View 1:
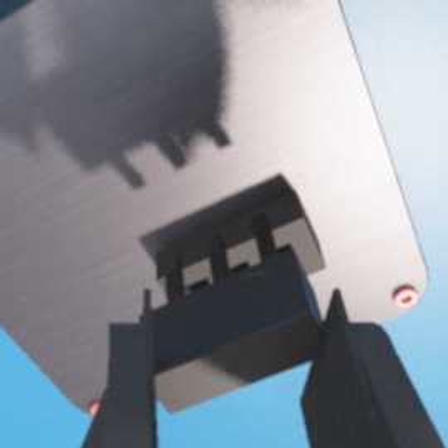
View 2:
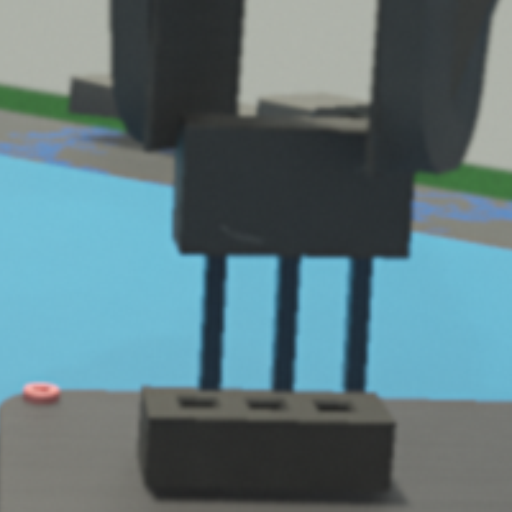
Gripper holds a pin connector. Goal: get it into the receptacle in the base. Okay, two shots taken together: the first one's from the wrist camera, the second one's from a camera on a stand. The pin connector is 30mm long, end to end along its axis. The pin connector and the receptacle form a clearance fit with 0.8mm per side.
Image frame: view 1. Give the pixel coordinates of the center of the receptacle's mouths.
[240, 274]
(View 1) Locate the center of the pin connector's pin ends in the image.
[215, 240]
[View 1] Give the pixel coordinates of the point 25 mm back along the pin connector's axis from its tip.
[232, 344]
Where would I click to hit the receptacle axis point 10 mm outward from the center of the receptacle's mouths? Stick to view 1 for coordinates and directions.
[245, 310]
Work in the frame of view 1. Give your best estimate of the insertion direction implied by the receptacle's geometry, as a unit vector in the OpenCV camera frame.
[0.01, -0.74, 0.68]
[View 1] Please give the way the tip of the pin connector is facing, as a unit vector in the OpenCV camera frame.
[-0.01, -0.73, 0.68]
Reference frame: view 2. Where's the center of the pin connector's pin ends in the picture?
[282, 389]
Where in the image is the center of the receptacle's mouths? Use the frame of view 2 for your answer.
[266, 404]
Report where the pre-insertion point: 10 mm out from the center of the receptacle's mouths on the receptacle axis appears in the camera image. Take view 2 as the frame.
[273, 320]
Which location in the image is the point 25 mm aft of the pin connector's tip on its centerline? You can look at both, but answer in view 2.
[293, 164]
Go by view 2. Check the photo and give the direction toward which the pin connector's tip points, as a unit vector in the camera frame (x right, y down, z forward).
[-0.06, 0.99, 0.11]
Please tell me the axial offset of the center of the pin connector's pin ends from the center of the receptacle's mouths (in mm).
5.5 mm
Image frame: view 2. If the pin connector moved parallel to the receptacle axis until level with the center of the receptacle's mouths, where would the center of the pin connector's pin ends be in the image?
[278, 437]
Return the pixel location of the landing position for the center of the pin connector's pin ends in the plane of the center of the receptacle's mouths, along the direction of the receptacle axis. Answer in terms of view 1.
[213, 221]
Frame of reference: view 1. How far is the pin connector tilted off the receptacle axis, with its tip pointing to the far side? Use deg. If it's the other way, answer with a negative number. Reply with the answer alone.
0
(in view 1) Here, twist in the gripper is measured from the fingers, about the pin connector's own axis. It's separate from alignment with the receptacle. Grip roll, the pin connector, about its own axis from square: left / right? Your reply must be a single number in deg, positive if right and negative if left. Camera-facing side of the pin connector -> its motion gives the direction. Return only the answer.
-30
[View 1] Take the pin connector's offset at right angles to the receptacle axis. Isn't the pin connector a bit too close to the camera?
Yes
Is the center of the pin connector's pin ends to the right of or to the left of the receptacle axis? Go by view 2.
right
